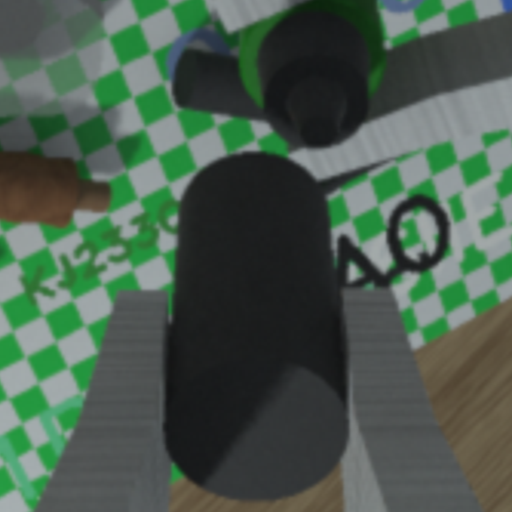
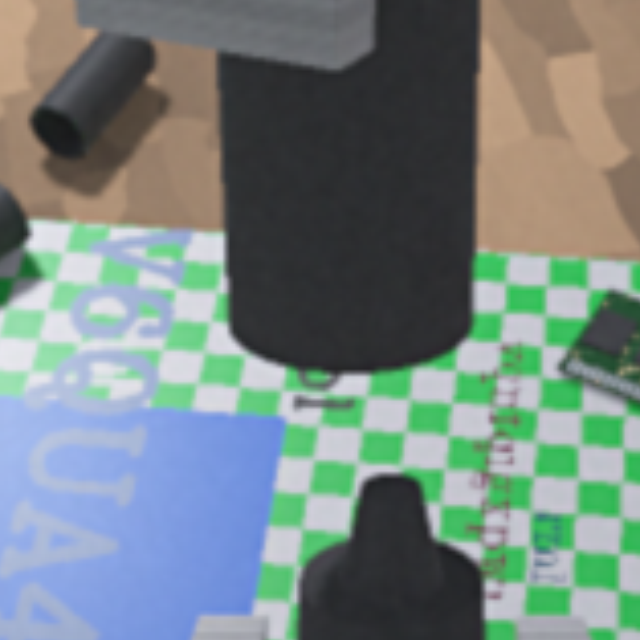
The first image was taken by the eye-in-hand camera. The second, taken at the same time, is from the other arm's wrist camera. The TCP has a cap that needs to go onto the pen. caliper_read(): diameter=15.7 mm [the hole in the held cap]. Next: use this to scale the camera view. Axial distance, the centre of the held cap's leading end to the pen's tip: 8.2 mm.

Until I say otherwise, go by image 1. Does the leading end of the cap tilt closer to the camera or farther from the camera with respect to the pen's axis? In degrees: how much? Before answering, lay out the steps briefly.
If it were straight, the cap would be seen about 33° from end-on
It's seen about 33° from end-on
Its back end leans 33 - 33 = 0°
=> 0 degrees
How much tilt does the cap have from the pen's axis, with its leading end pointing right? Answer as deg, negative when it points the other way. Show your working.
Leading end at [254, 215]
30 mm back along its center line: [255, 372]
If it were straight, that would be at [255, 372]
The difference has a component of 0.0 px right
At about 9.68 px/mm, that's 0.0 / 9.68 = 0.0 mm
Its back end leans asin(0.0 / 30) = 0° that way
=> 0
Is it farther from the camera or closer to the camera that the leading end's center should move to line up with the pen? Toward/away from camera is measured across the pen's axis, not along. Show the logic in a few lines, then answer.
Image 1: leading end at [254, 215], pen at [318, 132]
Image 2: leading end at [350, 325], pen at [391, 486]
Let g be the gap along the axis, d the offset away from image 1's camera, and s the offset to the right in image 1
s ≈ -8.4 mm
In image 1 it looks 9.2 mm out along the axis: 0.49 g + 0.87 d + 0.04 s = 9.2
In image 2 it looks 11.9 mm out along the axis: 0.88 g + 0.17 d - 0.44 s = 11.9
Solving: g = 8.1 mm, d = 6.4 mm
=> closer
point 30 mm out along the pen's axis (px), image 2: [391, 73]
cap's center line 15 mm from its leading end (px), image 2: [348, 128]
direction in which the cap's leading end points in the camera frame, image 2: [0.00, 0.88, 0.48]
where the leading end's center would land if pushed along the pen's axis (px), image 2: [351, 424]
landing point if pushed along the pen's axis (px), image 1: [253, 180]
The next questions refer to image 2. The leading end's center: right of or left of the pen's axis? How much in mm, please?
left, 2.9 mm
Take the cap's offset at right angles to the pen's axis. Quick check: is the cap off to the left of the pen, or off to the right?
It's off to the left.
